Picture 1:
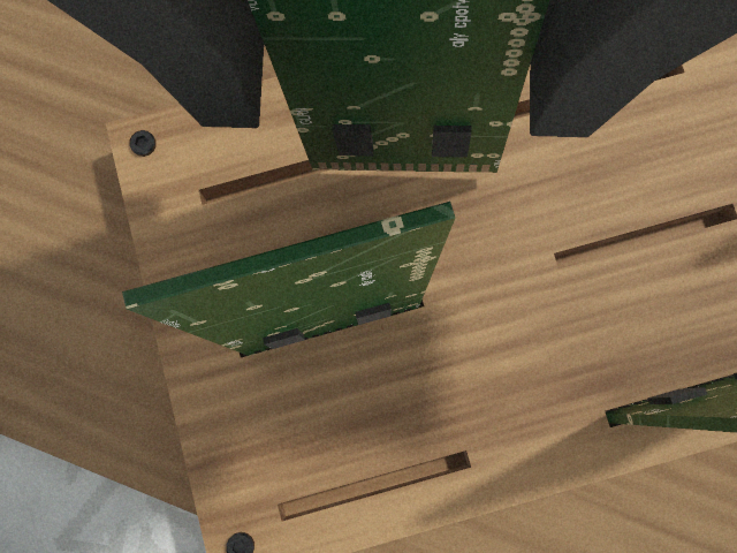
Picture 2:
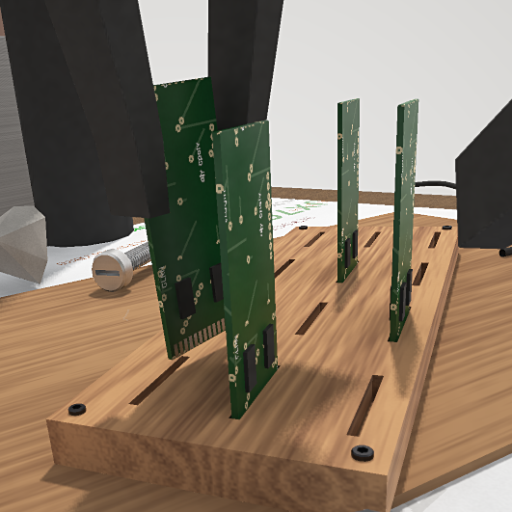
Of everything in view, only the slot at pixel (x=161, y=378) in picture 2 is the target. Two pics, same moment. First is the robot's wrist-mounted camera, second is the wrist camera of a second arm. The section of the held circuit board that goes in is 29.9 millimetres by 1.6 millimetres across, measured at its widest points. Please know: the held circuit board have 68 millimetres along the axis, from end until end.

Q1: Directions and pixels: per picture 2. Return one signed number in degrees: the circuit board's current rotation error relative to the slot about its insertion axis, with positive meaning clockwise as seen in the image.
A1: 18

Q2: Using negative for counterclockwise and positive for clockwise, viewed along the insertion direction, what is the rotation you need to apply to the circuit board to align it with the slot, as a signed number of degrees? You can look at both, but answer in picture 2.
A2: -18°

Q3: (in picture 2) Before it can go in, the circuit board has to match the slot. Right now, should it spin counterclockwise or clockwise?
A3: counterclockwise

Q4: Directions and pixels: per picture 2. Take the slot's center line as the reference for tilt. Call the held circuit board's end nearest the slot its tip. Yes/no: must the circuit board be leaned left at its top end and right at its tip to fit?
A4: no

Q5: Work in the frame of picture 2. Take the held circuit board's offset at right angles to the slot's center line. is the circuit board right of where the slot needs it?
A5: yes

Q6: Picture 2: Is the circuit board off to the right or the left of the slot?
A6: It's off to the right.

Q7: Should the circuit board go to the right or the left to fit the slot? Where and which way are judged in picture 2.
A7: It should go to the left.

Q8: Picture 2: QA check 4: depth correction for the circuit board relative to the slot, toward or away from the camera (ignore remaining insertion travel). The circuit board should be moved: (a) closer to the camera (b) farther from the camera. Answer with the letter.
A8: a

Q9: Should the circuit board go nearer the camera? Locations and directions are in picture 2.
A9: Yes

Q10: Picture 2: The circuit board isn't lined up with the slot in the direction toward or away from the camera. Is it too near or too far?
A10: Too far
